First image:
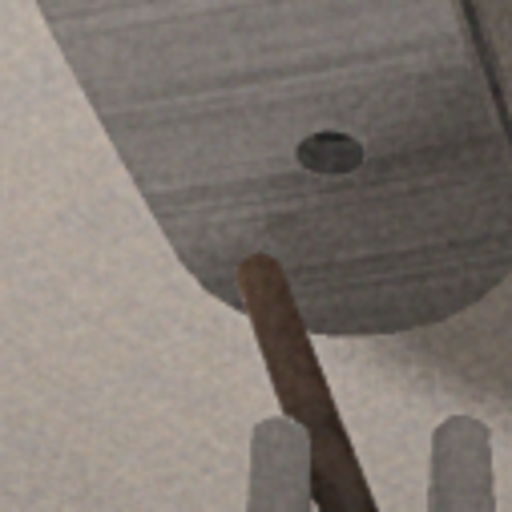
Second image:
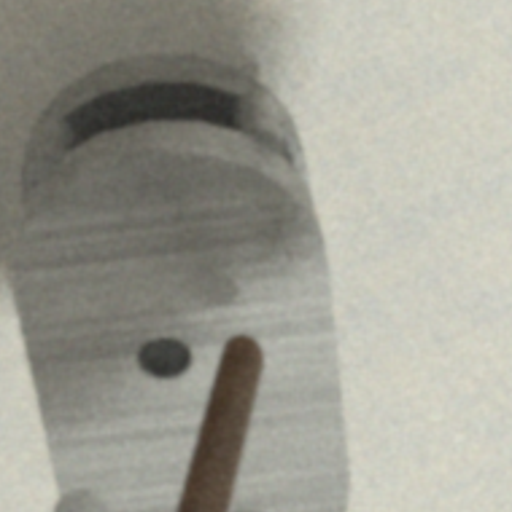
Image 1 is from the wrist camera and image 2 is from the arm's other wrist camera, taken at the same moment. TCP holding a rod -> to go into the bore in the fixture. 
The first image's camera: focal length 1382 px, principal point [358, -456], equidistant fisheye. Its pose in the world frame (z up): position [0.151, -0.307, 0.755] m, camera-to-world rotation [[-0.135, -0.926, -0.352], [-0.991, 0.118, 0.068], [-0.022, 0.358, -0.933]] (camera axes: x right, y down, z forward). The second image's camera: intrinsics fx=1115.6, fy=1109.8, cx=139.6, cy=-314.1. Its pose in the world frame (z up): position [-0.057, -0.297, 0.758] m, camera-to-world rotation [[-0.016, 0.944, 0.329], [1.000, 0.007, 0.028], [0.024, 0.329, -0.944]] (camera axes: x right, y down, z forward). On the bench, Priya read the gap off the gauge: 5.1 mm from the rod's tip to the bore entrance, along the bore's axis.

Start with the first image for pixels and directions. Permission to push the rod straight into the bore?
Not yet. Swing the rod's back end 19° left and 2° to the far side, pivoting on its tip. Move the rod 6 mm right and 10 mm to the near side. Then guide it straight in.
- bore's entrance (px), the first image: [330, 155]
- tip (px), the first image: [254, 259]
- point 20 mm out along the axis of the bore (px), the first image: [321, 323]
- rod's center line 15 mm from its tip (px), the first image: [297, 379]
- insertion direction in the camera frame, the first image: [0.02, -0.36, 0.93]
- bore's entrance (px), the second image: [164, 359]
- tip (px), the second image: [247, 341]
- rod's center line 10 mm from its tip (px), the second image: [225, 423]
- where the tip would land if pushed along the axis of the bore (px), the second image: [242, 301]
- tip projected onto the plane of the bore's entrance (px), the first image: [258, 220]
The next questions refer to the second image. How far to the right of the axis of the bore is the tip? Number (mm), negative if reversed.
9
